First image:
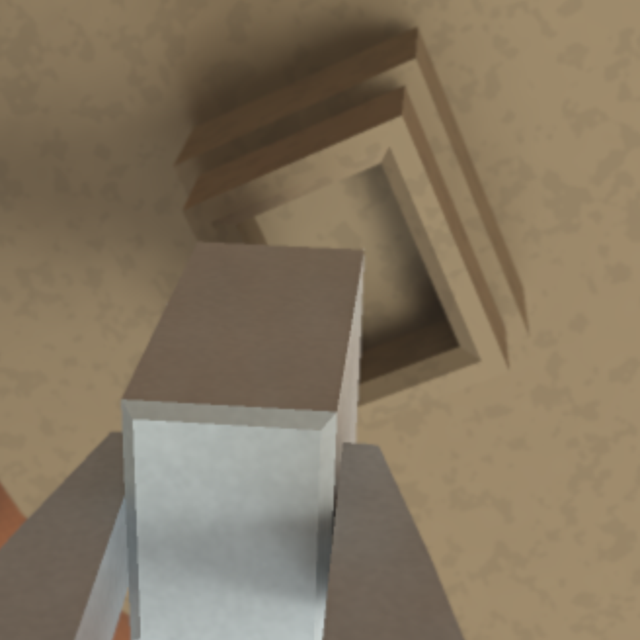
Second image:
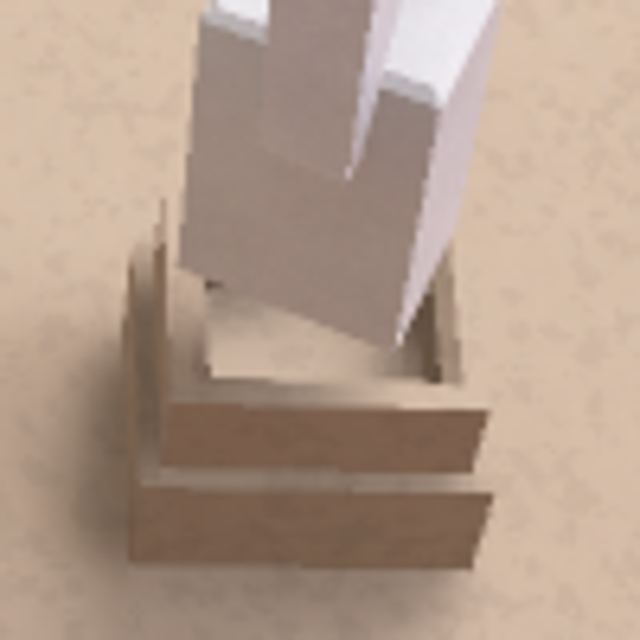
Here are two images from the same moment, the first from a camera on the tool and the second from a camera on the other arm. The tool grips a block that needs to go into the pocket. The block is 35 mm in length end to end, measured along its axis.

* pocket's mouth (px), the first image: (348, 292)
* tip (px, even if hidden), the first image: (279, 346)
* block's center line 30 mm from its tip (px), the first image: (236, 502)
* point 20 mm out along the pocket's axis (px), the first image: (335, 378)
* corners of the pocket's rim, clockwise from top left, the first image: (233, 230), (380, 168), (460, 353), (319, 406)
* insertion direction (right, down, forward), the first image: [0.12, -0.50, 0.86]
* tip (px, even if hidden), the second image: (316, 252)
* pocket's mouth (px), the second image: (323, 297)
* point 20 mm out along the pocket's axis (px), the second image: (350, 165)
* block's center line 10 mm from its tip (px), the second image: (327, 183)
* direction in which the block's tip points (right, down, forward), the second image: [-0.01, 0.59, 0.81]
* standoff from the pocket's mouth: 14 mm
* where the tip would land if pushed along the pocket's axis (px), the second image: (298, 342)
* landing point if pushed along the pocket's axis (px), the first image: (293, 289)

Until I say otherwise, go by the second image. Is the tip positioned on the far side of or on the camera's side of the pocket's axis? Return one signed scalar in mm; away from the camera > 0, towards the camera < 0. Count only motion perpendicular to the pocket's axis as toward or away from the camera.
-5

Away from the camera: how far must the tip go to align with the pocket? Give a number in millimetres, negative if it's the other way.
5

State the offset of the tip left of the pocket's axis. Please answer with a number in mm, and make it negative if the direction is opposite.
1

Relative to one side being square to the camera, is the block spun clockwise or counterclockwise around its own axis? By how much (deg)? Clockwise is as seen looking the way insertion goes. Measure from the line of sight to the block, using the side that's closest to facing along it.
clockwise, 16°

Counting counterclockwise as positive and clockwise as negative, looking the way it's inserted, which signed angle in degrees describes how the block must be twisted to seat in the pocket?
26°

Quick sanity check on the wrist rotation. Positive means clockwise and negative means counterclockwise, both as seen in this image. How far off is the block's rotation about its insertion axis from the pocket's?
26°

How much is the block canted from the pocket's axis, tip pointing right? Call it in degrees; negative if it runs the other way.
2
